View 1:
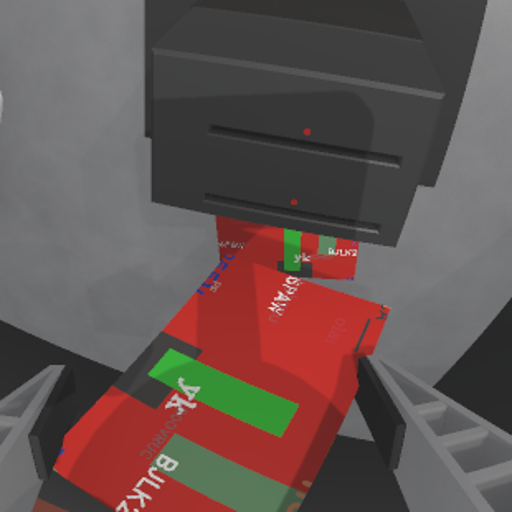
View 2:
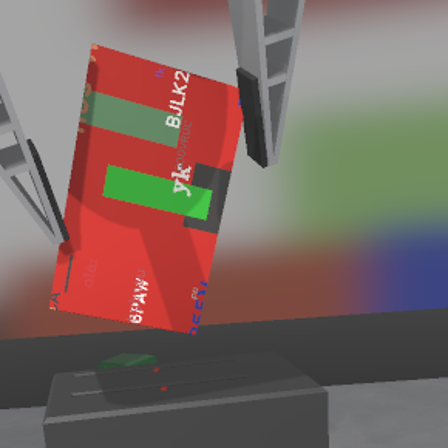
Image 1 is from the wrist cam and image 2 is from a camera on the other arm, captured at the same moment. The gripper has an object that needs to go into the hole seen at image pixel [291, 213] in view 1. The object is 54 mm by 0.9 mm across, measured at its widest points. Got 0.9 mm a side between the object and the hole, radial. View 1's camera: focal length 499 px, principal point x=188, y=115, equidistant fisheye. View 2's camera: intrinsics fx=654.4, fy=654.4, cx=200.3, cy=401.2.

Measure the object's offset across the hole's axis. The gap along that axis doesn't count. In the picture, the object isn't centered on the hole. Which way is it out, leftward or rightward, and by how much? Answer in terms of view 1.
Rightward, 7.7 mm
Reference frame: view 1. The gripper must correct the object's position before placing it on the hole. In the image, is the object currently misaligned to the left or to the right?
To the right
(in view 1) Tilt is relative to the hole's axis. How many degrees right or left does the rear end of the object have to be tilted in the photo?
16° right.
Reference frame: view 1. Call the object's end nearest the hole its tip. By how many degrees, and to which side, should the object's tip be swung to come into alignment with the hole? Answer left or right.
16 degrees, left
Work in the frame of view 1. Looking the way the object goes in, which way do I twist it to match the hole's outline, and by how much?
Clockwise, 5°
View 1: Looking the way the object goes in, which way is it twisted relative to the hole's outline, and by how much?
Counterclockwise, 5°
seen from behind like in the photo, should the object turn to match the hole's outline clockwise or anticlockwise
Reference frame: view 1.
clockwise
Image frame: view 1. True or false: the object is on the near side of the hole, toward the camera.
False
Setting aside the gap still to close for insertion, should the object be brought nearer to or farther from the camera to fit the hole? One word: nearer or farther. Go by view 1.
nearer
